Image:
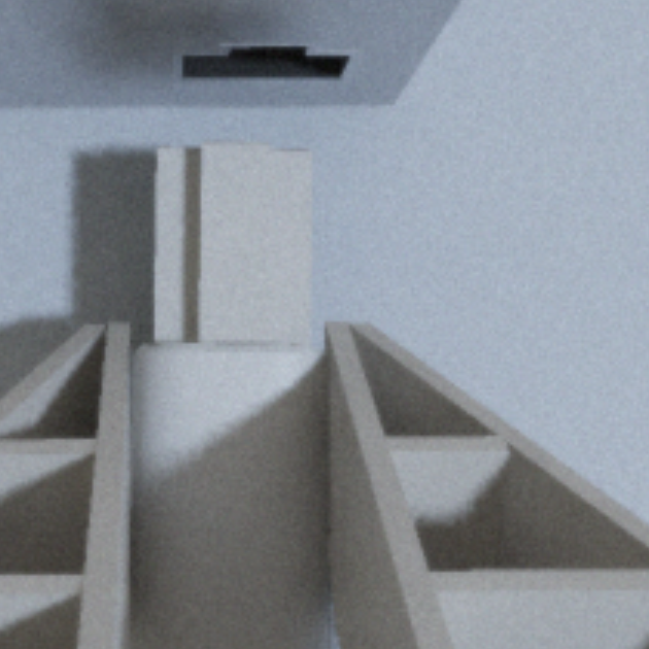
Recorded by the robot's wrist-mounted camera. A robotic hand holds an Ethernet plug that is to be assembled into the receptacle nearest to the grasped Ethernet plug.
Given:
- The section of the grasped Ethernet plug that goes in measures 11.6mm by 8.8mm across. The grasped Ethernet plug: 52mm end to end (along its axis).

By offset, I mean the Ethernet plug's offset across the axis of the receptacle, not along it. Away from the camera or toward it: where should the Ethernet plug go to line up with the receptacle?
Toward it
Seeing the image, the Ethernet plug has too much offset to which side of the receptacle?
The left
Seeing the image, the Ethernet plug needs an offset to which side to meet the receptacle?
The right
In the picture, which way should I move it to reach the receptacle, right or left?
right
